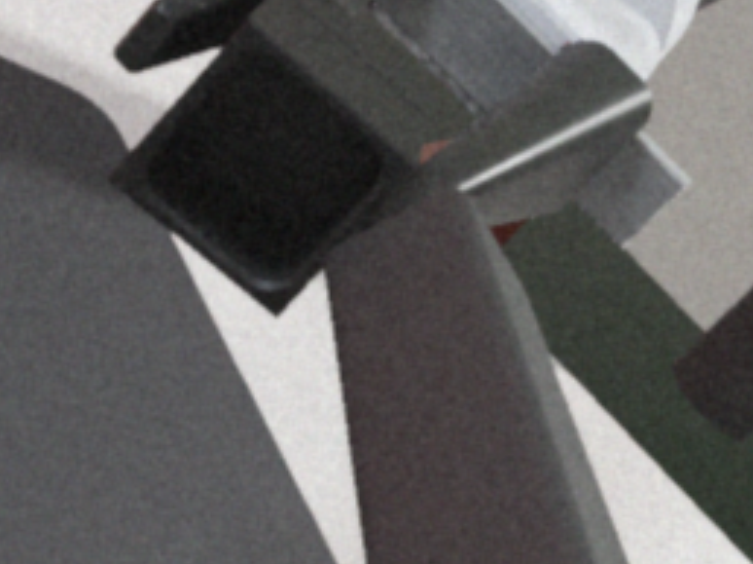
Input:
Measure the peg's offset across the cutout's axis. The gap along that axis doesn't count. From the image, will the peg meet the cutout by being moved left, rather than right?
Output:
Yes
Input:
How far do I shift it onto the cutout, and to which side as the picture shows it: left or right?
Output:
21.1 mm to the left
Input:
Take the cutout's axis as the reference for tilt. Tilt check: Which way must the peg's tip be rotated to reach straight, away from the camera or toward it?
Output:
The tip must be rotated 4° away from the camera.
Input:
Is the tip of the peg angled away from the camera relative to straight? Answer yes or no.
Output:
no
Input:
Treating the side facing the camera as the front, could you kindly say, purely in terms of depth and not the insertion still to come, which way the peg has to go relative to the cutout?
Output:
Toward the front
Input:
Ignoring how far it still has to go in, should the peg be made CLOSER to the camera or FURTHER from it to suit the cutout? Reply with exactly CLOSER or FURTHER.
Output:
CLOSER
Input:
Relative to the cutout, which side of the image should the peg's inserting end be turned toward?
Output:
Right
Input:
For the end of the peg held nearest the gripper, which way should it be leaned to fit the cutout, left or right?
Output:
left
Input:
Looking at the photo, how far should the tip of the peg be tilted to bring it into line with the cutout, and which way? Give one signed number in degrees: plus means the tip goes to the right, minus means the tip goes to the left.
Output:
10°
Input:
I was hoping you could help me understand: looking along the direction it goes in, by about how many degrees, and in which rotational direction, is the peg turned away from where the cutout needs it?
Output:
19° clockwise
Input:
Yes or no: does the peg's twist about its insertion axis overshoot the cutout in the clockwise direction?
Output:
Yes
